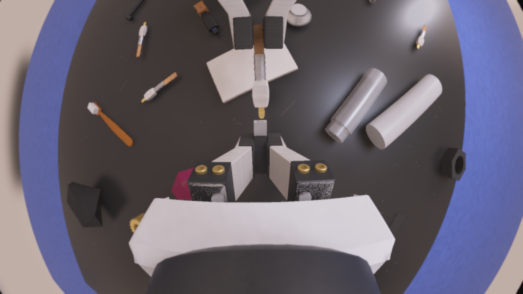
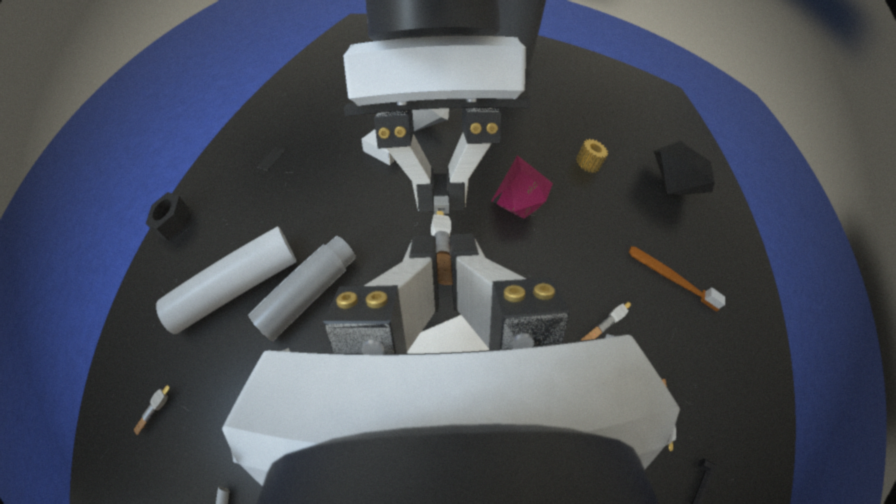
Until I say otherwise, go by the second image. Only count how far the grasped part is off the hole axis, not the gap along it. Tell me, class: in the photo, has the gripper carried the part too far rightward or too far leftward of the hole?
It has carried it too far leftward.
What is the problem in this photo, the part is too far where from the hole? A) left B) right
A
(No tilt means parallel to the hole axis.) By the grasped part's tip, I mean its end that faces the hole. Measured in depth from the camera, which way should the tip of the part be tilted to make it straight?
Toward the camera
